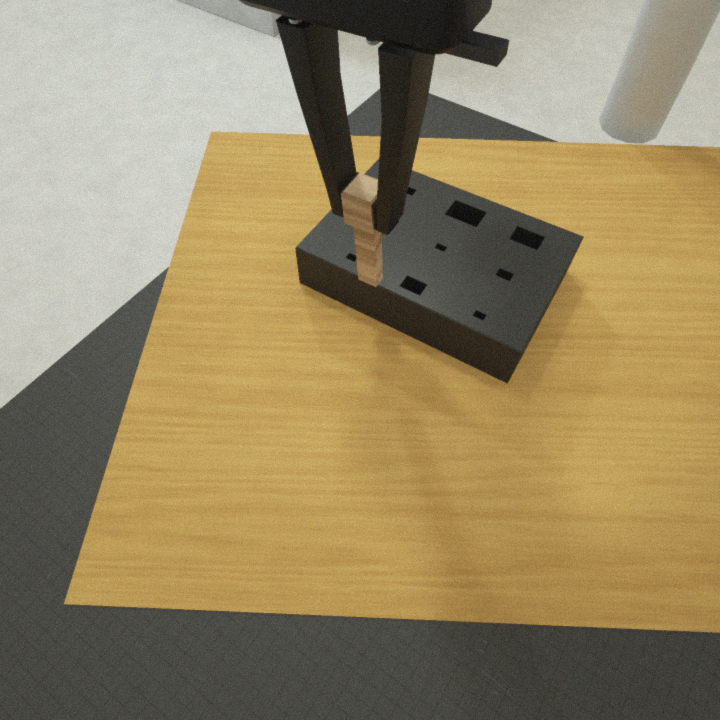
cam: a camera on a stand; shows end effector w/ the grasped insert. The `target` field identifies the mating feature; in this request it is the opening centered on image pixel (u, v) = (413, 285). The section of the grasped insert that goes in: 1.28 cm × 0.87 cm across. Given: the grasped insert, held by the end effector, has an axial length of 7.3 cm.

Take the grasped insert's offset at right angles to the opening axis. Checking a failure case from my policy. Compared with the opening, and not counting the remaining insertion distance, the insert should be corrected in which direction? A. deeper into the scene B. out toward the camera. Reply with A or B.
A
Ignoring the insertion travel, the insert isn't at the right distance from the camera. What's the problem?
It's too close to the camera.
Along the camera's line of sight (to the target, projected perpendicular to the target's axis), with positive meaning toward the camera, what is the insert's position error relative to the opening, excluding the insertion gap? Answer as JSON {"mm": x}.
{"mm": 4.3}
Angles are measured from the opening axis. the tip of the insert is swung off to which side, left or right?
right
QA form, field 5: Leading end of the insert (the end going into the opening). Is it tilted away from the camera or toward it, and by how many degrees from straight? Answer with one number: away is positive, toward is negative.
2°
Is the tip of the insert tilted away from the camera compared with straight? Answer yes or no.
yes
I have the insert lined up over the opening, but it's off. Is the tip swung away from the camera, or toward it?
Away from the camera.
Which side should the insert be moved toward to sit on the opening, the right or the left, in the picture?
right
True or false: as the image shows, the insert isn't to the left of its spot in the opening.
False
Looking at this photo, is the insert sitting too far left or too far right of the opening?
It's sitting too far left.
